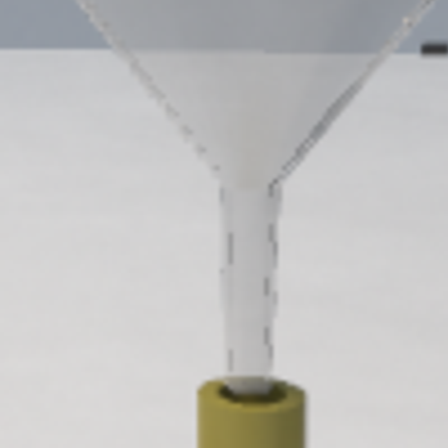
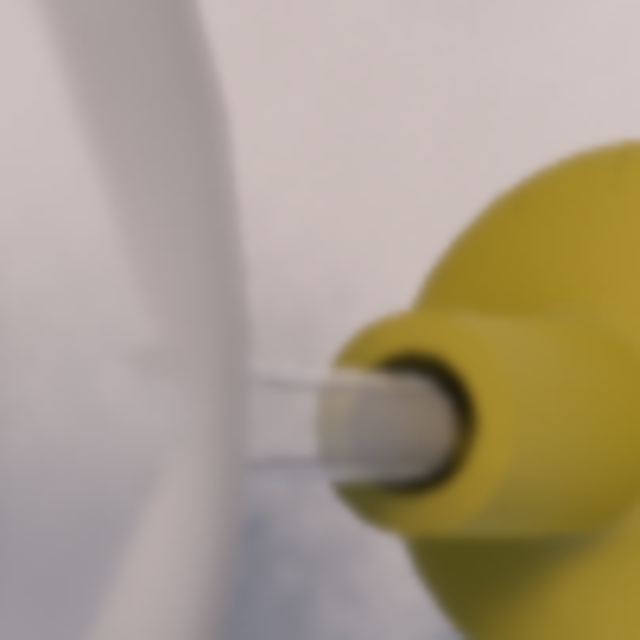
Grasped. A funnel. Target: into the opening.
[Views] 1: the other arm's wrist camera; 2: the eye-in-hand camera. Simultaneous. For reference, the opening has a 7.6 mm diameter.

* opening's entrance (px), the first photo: (251, 393)
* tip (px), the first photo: (247, 385)
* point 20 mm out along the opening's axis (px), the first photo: (254, 215)
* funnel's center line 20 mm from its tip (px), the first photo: (249, 207)
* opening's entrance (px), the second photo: (411, 423)
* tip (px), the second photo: (410, 427)
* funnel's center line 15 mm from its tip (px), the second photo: (240, 423)
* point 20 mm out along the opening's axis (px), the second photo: (179, 415)
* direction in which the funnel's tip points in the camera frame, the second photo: [0.70, 0.00, 0.71]
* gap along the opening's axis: 0.8 mm
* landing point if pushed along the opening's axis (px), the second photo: (419, 427)
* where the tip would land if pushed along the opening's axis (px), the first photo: (247, 392)
